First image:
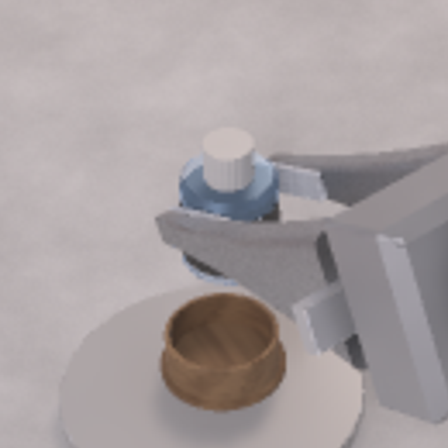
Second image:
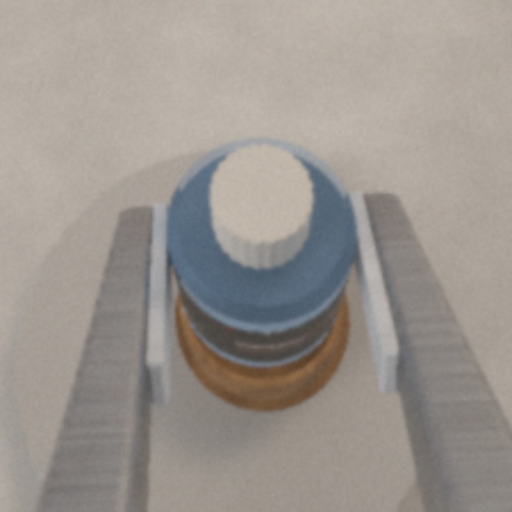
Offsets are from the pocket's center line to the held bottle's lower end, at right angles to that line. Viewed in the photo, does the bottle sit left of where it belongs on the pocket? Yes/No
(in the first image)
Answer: No
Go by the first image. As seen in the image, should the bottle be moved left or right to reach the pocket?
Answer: Left
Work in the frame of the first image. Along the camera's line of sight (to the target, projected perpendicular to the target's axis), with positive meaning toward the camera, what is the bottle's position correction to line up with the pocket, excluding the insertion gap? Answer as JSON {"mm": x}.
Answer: {"mm": -6.8}
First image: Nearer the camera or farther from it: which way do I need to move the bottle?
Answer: Farther from it.
